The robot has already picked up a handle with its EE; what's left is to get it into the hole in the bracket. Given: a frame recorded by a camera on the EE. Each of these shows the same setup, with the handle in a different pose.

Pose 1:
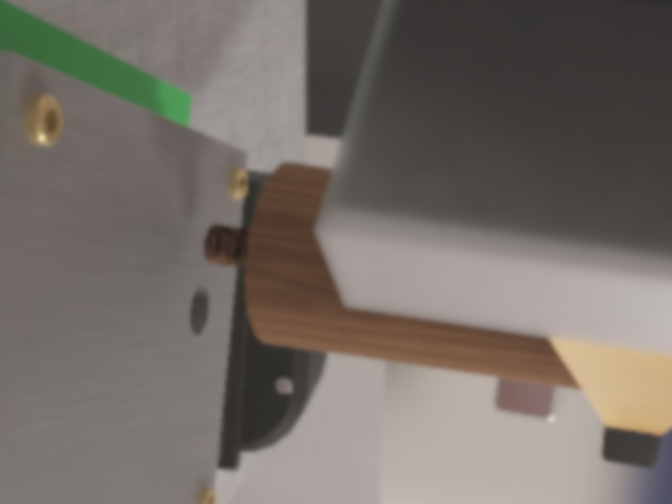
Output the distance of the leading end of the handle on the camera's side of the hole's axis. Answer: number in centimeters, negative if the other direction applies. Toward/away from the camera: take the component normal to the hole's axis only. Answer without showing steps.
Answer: 0.65
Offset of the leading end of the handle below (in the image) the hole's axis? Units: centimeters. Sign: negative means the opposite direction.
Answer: -1.00
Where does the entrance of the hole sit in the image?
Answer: (199, 310)

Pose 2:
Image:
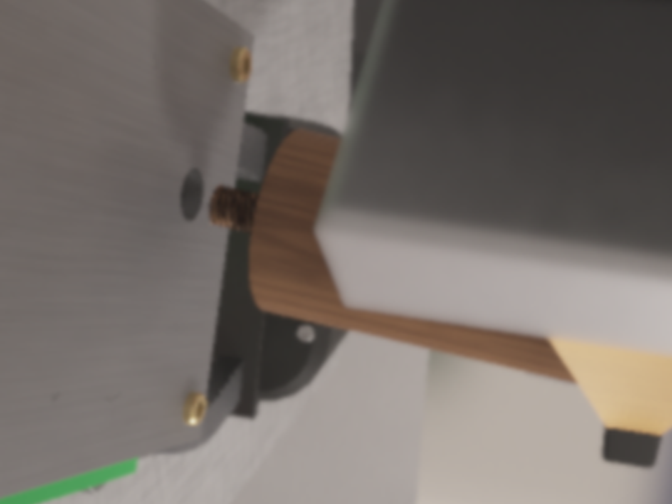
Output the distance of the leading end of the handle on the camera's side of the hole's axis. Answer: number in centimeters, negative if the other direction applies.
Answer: -0.24
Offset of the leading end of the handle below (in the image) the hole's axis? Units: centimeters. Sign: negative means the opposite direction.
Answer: 0.08
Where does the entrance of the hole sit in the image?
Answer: (192, 194)

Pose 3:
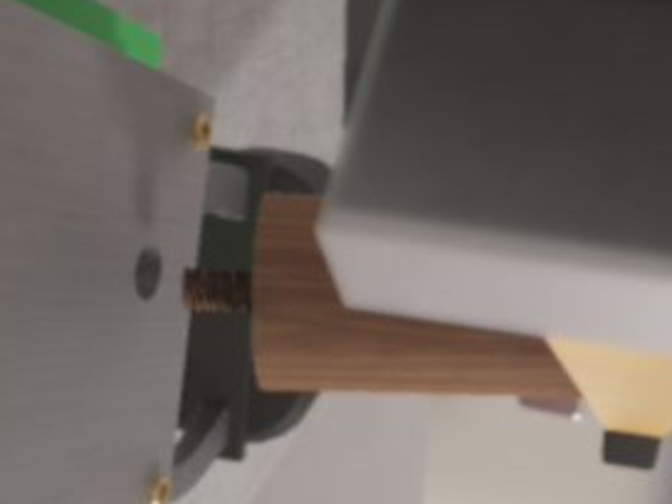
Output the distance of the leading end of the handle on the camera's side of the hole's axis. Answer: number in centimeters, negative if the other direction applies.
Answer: 0.06
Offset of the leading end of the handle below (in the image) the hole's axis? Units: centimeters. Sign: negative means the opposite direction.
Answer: 0.14
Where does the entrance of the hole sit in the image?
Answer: (148, 271)

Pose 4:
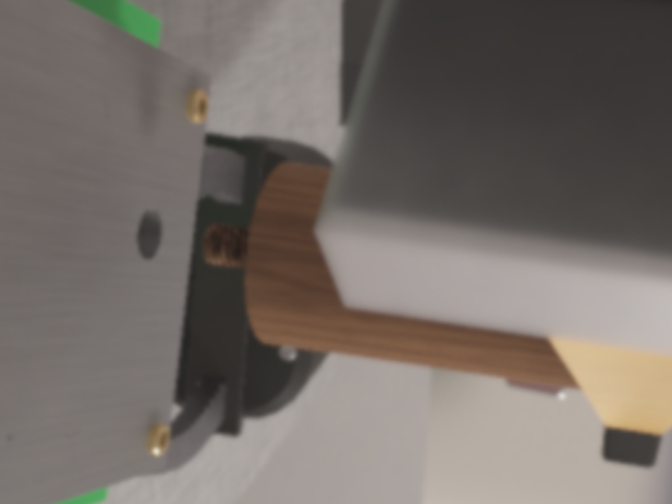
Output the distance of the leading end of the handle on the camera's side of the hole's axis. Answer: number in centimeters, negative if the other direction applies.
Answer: 0.00
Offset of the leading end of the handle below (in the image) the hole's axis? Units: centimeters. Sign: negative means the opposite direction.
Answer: 0.00
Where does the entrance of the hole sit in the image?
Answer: (149, 234)

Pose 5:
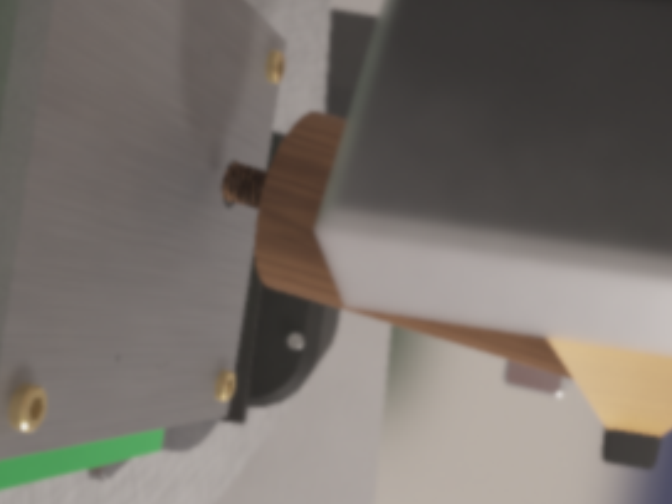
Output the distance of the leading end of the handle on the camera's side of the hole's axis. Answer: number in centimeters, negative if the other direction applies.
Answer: 0.66
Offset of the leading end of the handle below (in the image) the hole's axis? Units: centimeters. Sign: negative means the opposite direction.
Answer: -0.04
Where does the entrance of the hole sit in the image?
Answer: (231, 183)

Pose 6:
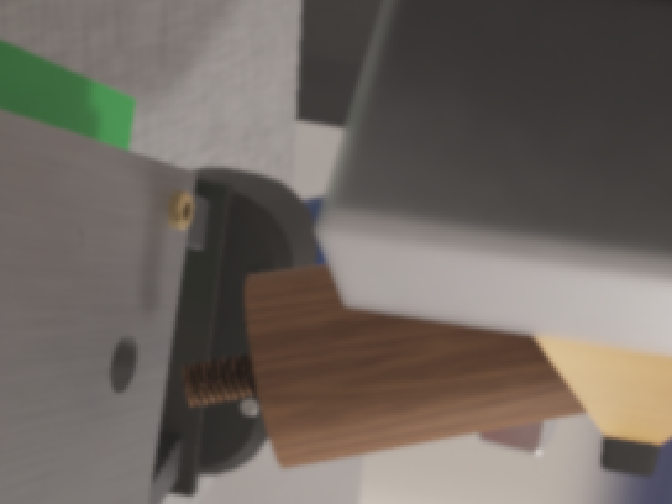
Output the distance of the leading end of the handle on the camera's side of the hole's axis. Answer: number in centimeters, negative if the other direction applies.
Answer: -0.76
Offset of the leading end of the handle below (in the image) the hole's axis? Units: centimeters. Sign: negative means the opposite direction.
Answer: 0.13
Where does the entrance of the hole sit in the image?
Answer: (124, 363)

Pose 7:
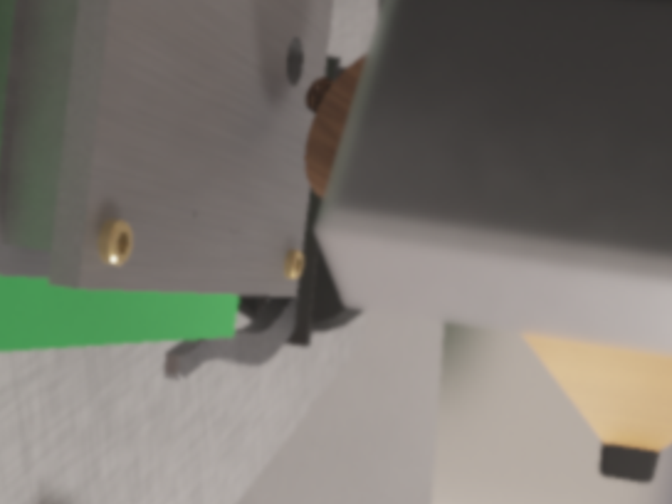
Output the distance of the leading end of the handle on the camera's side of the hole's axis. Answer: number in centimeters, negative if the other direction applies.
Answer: -0.01
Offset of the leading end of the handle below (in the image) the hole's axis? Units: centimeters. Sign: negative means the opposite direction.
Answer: 0.43
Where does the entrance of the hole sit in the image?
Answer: (295, 61)

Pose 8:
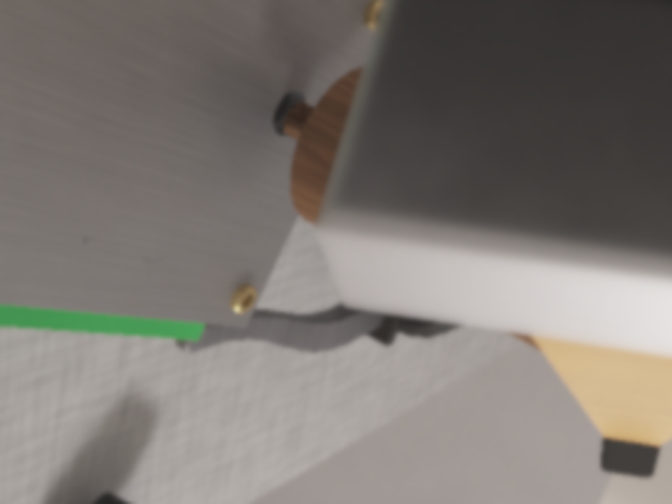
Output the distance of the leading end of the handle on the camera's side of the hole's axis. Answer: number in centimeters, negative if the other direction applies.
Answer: -0.02
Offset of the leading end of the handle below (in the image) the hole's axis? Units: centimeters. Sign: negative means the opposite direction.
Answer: 0.03
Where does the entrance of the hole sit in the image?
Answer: (289, 113)
